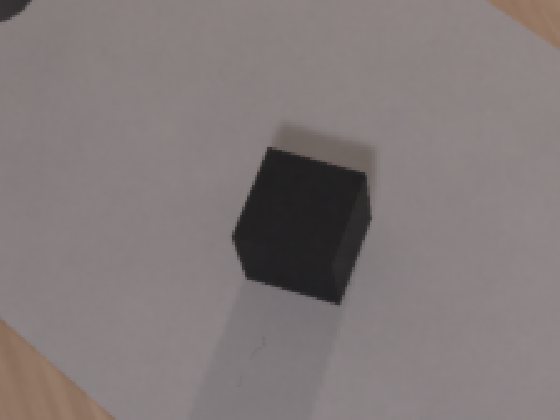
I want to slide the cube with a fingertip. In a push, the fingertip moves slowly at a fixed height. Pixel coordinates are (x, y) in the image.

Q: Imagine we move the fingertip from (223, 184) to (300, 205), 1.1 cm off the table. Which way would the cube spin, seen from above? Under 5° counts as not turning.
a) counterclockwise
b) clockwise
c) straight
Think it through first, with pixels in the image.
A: In the image, it goes mostly right.
The center of mass is at (304, 227). Projected to the push's height, it's at (306, 235).
The push's line passes above the center of mass.
Pushing right, above the center of mass, turns it clockwise.
Answer: b
